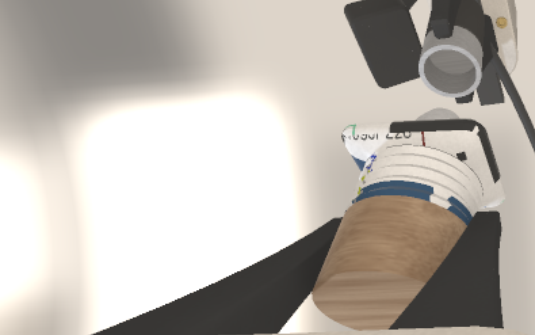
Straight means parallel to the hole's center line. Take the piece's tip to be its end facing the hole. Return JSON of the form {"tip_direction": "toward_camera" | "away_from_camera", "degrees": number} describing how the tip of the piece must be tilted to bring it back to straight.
{"tip_direction": "away_from_camera", "degrees": 7}
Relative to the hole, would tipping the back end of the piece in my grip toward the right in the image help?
Yes
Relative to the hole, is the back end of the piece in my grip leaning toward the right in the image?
No
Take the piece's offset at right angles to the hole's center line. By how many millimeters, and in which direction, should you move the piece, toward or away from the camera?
1.4 mm away from the camera
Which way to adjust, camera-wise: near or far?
Far.
